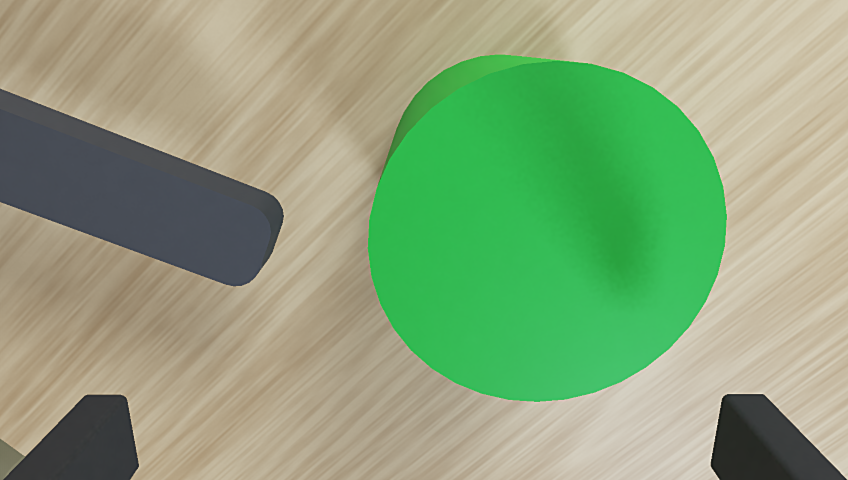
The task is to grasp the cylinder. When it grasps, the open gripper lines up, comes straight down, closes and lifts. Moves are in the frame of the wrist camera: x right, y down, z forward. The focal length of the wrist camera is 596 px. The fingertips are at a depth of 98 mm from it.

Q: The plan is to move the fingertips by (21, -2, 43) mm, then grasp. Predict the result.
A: It slips out as the fingers close.

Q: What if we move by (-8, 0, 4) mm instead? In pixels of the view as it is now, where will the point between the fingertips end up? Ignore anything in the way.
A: (378, 424)

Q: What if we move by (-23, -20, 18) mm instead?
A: (305, 297)

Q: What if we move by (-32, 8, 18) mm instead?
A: (257, 442)

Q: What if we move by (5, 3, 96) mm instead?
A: (440, 346)

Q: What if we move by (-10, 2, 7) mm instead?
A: (369, 432)

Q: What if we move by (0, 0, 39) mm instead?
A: (424, 379)
